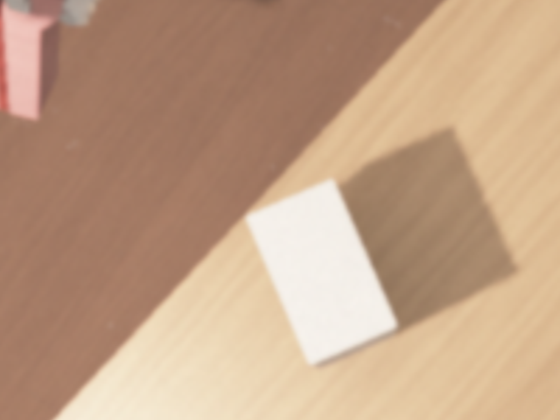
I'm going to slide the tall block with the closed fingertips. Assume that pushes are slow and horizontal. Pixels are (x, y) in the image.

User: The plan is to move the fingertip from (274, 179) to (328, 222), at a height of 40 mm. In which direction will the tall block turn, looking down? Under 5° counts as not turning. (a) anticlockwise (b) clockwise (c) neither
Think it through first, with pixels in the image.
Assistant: In the image, it goes mostly right.
The center of mass is at (326, 281).
The push's line passes above the center of mass.
Pushing right, above the center of mass, turns it clockwise.
Answer: b
